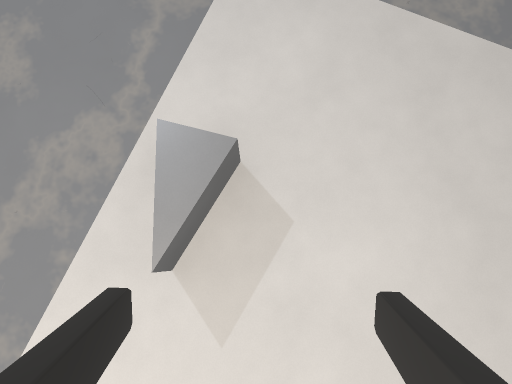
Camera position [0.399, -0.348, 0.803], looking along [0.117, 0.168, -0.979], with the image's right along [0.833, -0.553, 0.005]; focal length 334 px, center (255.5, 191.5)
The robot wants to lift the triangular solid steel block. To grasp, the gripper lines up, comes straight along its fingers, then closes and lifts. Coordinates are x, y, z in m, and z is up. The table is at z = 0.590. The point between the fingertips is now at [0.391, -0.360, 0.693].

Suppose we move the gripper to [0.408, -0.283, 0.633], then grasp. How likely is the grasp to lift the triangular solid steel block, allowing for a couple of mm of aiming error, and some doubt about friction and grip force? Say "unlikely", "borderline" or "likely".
unlikely

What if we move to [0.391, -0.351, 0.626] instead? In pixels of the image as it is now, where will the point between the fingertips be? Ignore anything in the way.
[243, 274]
